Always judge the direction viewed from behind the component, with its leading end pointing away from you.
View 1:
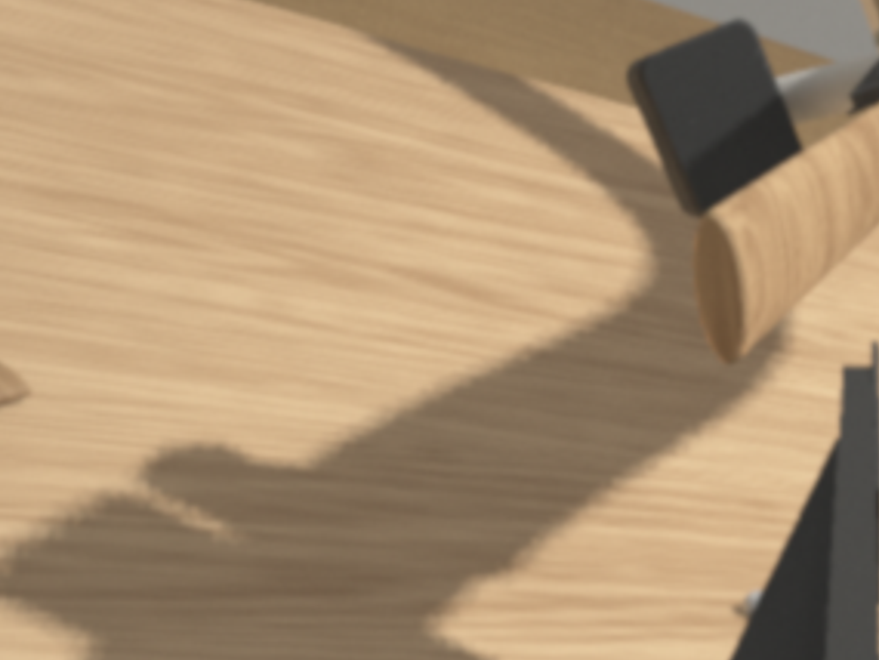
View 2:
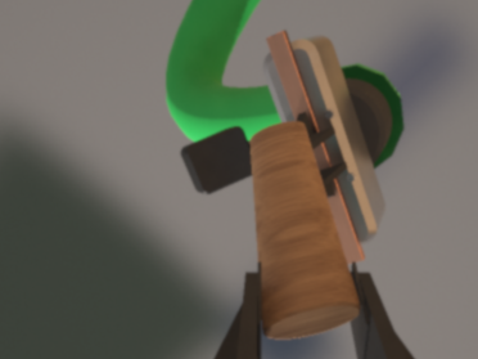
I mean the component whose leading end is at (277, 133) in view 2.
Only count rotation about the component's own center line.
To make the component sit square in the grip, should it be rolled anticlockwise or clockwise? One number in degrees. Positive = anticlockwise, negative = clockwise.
-16

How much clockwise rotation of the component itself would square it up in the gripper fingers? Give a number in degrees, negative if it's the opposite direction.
16
